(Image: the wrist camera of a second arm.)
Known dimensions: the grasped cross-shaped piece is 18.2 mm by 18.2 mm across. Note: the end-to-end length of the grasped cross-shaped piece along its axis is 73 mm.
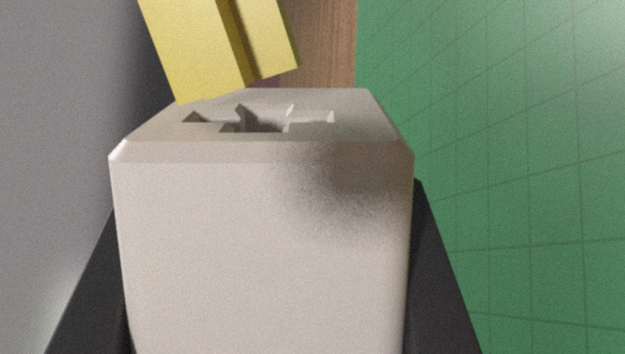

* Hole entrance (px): (260, 115)
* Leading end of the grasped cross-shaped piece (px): (241, 84)
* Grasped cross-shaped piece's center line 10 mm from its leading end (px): (217, 16)
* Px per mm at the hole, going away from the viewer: 1.3
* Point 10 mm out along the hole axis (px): (258, 46)
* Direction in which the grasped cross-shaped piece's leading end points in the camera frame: [0.31, 0.92, 0.25]
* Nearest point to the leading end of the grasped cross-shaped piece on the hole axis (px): (259, 84)
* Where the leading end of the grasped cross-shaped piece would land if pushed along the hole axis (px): (242, 116)

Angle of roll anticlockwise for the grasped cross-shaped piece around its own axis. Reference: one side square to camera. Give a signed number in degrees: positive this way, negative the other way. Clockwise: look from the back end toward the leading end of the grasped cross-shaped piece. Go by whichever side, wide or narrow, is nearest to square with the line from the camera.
-14.9

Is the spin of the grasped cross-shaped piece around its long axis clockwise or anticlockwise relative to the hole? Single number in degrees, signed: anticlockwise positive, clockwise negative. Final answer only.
-5.7

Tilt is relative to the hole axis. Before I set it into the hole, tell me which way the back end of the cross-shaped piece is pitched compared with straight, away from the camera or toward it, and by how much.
Away from the camera by 4.7°
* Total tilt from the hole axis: 18.0°
